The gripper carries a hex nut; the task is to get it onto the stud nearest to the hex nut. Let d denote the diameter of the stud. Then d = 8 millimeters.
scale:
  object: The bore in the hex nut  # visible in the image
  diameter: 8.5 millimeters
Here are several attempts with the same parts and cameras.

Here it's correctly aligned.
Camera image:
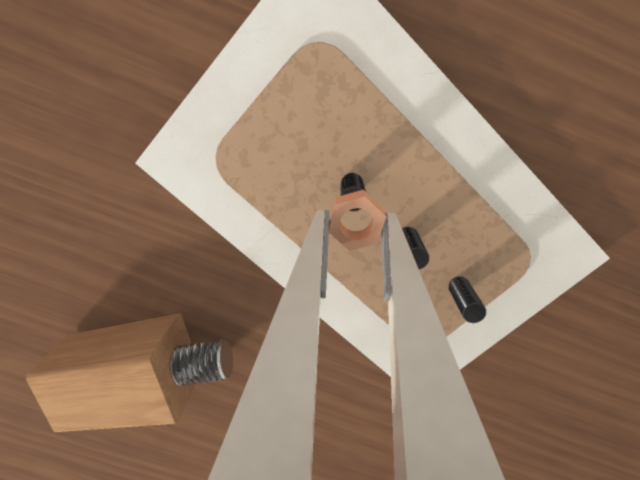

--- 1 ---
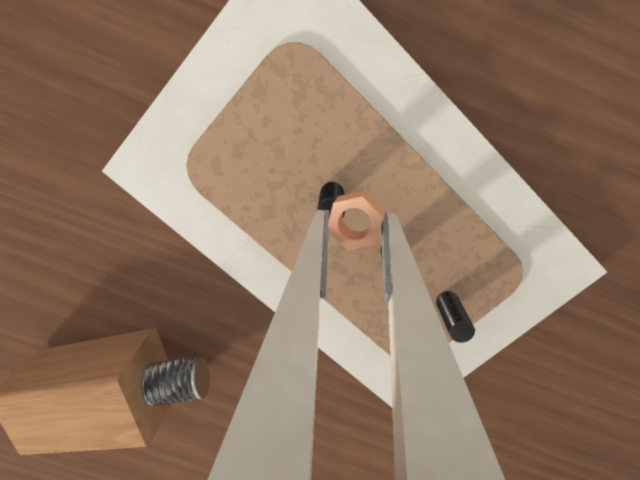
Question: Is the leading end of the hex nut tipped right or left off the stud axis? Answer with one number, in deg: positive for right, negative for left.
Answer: 10
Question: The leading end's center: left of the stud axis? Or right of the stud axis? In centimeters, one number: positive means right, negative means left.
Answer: 0.73
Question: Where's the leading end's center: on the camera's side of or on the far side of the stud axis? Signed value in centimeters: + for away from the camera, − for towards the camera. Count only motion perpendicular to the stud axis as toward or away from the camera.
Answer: -0.02
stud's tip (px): (331, 211)

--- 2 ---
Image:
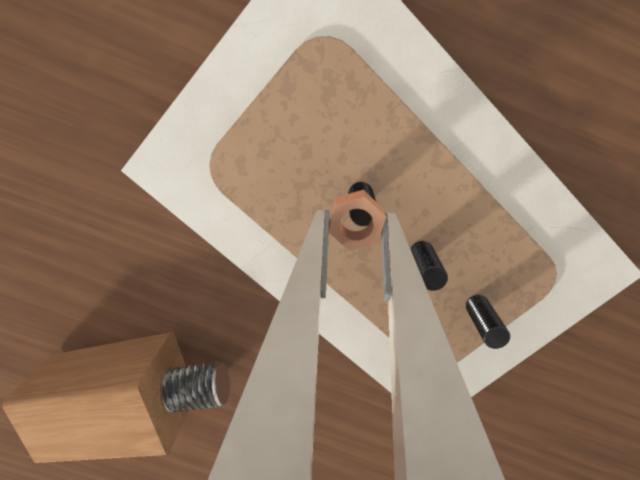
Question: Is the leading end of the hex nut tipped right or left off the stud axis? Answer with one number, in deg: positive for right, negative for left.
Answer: 0
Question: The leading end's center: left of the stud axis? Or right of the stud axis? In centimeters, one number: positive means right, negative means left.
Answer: -0.23
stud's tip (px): (364, 213)
